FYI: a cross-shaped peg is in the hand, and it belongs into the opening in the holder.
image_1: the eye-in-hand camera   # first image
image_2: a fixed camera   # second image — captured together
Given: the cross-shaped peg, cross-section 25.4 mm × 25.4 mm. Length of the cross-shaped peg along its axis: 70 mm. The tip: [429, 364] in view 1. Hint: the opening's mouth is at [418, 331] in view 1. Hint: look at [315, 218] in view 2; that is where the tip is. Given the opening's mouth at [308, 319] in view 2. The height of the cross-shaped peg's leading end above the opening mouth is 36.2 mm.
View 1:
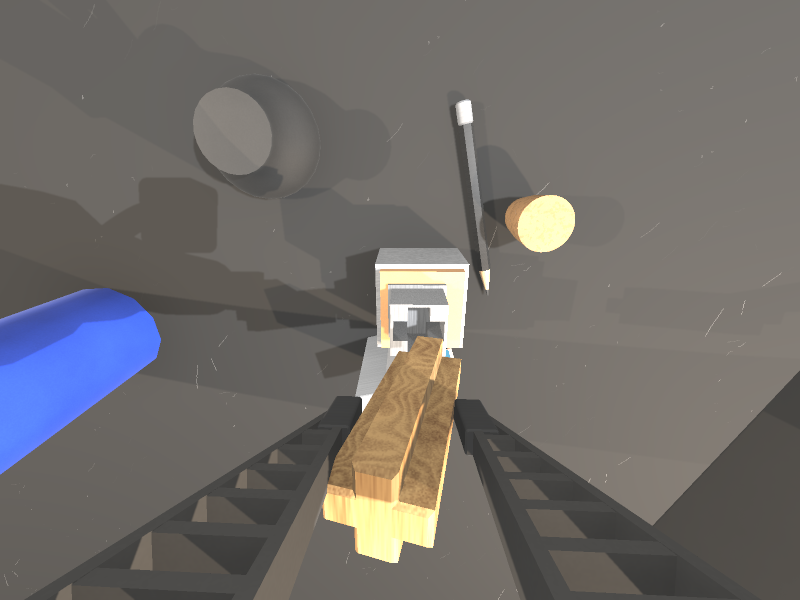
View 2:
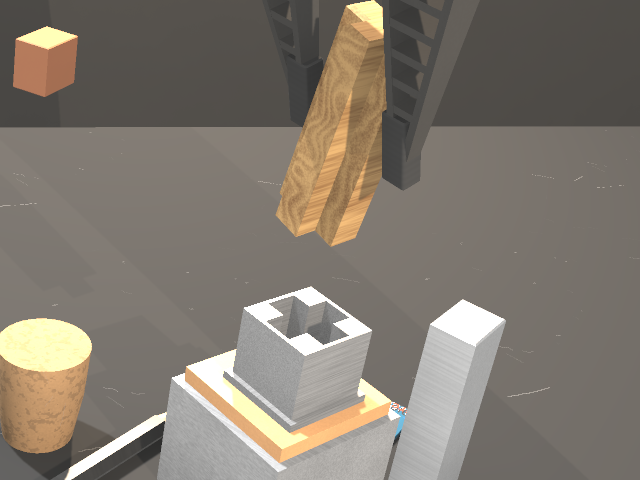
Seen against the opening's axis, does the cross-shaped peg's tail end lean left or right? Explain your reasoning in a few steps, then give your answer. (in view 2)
Tip at [315, 218]
50 mm back along its center line: [367, 86]
If it were straight, that would be at [347, 64]
The difference has a component of 24.0 px right
At about 3.56 px/mm, that's 24.0 / 3.56 = 6.7 mm
Its tail end leans asin(6.7 / 50) = 8° that way, so its tip points left
Final answer: Right
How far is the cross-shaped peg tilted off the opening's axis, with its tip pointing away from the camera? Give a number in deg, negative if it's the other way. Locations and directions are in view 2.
13
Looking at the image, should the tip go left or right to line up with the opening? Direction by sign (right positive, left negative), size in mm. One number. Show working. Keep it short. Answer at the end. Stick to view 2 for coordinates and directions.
Tip at [315, 218], opening at [308, 319]
Gap along the axis ≈ 36.2 mm
Pushed straight in, it lands at [295, 317]
Its miss has a component of 12.5 px left
Scale that way ≈ 3.12 px/mm
Offset = 12.5 / 3.12 = 4.0 mm
Final answer: 4.0
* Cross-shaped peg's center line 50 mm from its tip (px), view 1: [398, 451]
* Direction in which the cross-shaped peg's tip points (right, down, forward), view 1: [0.26, -0.28, 0.92]
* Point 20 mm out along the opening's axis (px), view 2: [319, 265]
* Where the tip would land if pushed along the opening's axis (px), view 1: [424, 326]
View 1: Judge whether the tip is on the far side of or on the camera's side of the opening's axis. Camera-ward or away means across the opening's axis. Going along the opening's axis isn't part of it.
Camera's side
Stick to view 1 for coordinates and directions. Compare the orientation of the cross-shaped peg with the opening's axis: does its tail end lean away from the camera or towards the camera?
Towards
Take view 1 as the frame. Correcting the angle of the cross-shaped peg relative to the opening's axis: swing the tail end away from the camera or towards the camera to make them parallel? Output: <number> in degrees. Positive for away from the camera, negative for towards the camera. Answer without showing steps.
6
